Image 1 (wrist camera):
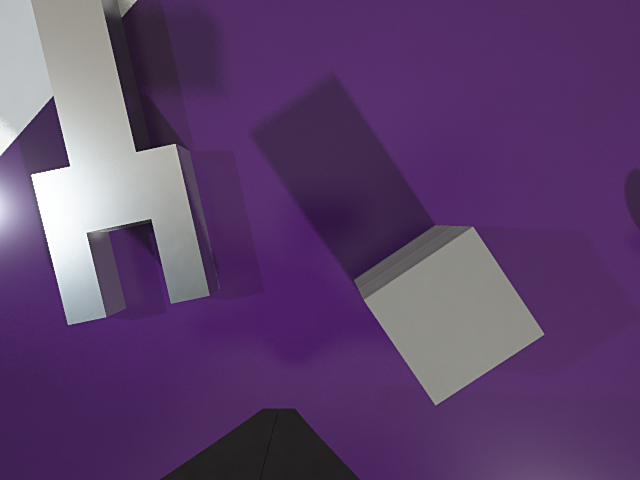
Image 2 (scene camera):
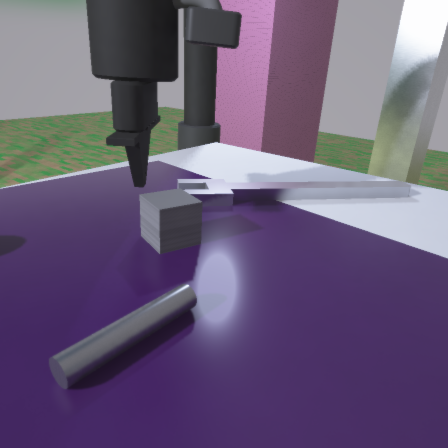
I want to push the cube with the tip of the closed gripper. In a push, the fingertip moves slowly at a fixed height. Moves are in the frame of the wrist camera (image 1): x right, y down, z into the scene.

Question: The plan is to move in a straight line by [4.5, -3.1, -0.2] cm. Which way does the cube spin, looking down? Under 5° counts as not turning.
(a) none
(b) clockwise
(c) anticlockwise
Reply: a

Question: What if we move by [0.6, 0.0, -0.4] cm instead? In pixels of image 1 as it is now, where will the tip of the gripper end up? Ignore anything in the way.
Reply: [298, 427]
